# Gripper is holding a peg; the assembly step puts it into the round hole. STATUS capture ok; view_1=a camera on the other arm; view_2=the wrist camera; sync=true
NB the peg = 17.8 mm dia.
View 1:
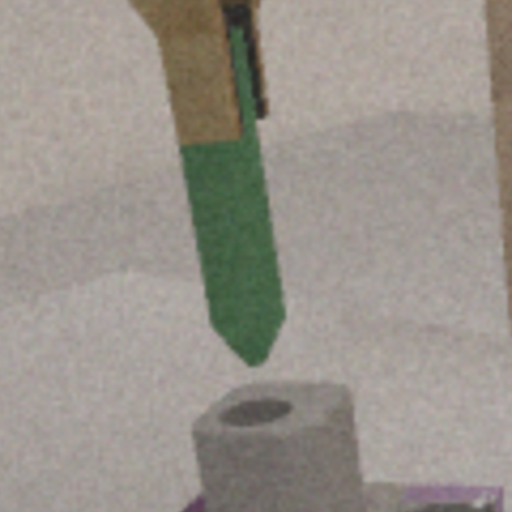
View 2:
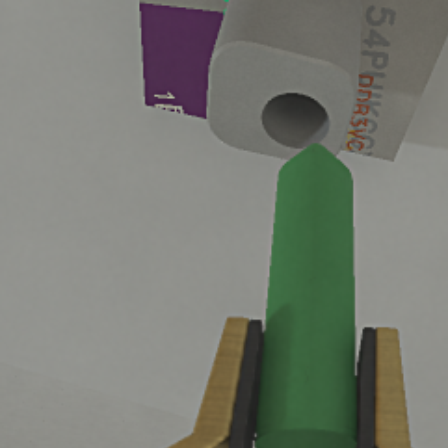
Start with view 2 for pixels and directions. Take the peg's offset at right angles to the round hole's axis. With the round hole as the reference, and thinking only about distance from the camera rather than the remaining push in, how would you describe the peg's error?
Closer to the camera than the target
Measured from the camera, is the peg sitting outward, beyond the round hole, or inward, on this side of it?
Inward
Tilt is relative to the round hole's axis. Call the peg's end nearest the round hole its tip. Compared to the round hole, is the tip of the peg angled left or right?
Left.
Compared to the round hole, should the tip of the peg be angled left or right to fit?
Right.
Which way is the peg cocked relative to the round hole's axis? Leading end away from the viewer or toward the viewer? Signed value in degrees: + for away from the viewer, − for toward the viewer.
1
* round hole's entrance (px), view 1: (255, 412)
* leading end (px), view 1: (255, 362)
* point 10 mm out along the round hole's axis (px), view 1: (249, 374)
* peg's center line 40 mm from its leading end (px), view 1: (227, 196)
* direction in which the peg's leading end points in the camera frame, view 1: [0.11, 0.88, 0.45]
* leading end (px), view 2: (316, 151)
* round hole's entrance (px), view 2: (295, 122)
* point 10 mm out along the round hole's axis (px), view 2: (292, 147)
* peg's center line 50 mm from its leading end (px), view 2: (310, 324)
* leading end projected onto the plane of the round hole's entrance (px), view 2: (320, 112)
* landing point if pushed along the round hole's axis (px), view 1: (265, 421)
